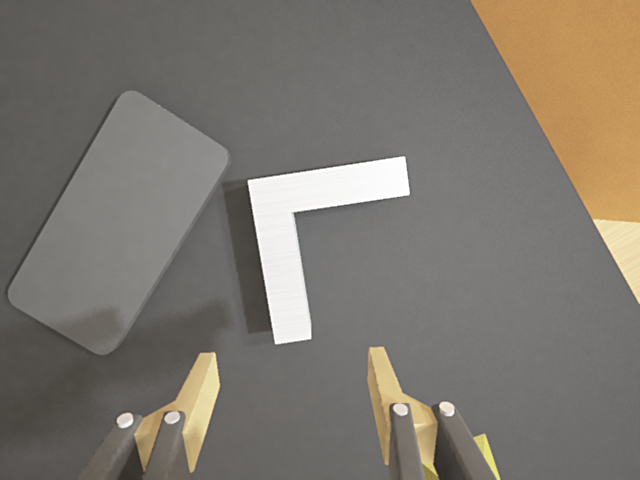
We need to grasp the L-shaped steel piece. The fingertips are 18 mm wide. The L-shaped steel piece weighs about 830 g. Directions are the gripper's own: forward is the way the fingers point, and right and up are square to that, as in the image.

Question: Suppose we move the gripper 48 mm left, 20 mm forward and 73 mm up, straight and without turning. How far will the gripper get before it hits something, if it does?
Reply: All the way
